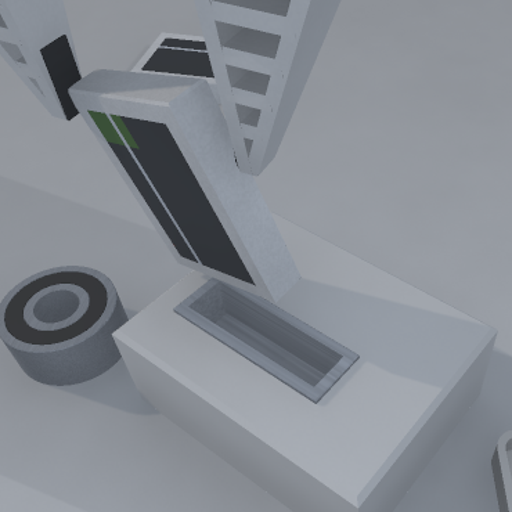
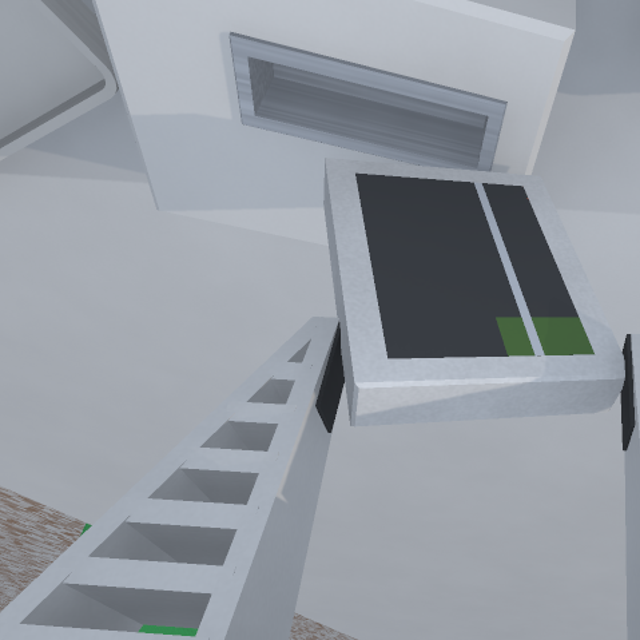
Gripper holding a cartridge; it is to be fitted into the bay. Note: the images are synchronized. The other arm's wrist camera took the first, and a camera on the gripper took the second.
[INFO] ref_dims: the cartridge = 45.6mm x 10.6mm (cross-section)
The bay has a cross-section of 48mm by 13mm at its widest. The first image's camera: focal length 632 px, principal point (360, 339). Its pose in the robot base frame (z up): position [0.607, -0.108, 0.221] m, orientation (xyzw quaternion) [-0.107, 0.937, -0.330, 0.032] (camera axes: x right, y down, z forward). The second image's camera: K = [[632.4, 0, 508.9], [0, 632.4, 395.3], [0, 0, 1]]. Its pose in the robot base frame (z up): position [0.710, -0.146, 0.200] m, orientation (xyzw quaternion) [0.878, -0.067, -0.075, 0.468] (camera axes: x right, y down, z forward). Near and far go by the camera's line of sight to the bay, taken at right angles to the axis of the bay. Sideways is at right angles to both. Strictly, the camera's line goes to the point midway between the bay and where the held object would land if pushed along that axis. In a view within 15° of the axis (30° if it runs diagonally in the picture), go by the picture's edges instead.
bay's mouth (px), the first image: (263, 330)
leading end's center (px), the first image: (236, 271)
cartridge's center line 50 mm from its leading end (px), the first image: (147, 115)
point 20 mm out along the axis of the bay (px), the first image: (255, 282)
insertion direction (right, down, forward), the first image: [-0.01, 0.63, 0.78]
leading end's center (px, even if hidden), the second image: (434, 187)
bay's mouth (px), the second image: (370, 116)
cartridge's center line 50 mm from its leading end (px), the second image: (486, 364)
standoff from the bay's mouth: 8.8 mm
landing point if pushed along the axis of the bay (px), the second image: (439, 162)
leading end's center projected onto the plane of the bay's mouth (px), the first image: (240, 291)
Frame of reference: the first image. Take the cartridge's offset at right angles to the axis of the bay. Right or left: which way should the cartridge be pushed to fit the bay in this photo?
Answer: It should be pushed to the right.
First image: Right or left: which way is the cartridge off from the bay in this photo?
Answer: It's off to the left.
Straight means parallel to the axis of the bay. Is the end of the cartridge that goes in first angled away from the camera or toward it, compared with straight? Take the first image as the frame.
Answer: toward
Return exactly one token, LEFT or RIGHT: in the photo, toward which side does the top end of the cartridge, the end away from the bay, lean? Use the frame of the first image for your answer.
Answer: LEFT
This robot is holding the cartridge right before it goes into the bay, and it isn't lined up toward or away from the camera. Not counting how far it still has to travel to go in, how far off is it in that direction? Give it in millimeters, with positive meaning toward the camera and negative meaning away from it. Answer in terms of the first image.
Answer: -16.7 mm
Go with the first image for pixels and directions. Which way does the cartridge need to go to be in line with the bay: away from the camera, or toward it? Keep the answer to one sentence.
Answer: It needs to go toward the camera.
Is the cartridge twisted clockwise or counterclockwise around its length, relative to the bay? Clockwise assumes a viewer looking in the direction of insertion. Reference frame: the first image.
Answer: clockwise
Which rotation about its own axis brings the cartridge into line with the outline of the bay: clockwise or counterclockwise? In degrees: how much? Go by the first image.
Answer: counterclockwise, 2 deg
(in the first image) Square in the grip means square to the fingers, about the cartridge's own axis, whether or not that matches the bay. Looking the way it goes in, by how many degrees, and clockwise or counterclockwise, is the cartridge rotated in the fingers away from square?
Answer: It's rotated 14° clockwise away from square.
